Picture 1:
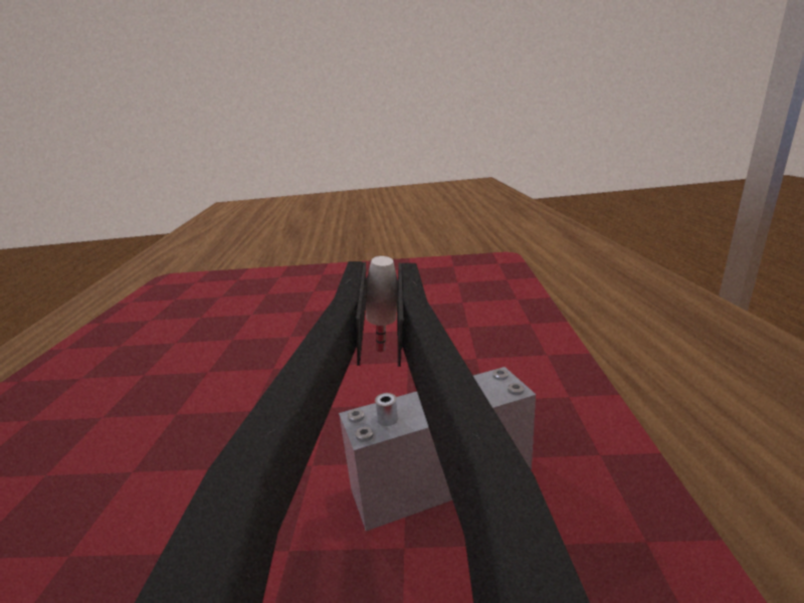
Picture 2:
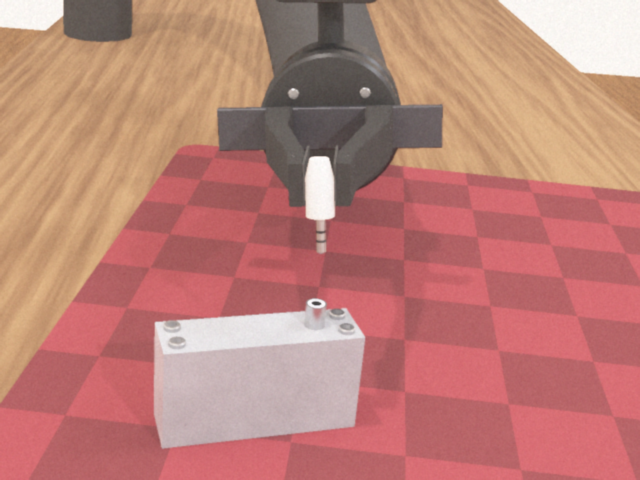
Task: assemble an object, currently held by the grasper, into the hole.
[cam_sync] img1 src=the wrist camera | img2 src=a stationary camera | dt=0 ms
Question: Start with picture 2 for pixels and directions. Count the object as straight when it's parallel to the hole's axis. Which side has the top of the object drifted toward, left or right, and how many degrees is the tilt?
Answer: Left, 6°
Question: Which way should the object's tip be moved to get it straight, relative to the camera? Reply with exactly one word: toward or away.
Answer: away
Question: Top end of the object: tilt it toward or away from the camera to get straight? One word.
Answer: toward
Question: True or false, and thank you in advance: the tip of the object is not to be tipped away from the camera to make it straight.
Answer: False
